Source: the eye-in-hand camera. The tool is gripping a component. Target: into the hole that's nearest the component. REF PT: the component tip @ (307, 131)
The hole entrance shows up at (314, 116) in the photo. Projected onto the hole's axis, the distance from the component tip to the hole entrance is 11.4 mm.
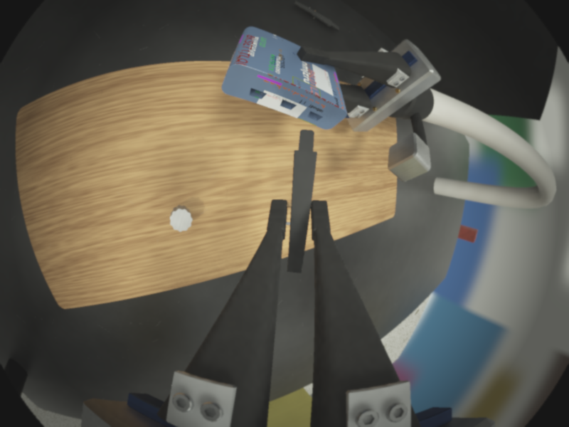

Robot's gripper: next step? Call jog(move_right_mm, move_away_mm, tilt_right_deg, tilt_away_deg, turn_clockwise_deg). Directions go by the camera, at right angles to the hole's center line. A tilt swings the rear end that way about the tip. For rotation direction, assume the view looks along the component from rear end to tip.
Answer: jog(5.2, -0.7, 7, -3, 33)
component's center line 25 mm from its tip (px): (304, 168)
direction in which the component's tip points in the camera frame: [0.11, -0.97, 0.21]
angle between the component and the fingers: 34°
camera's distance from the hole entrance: 13.0 cm
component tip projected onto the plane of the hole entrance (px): (306, 117)
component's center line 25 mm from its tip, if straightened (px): (309, 166)
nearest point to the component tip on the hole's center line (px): (315, 130)
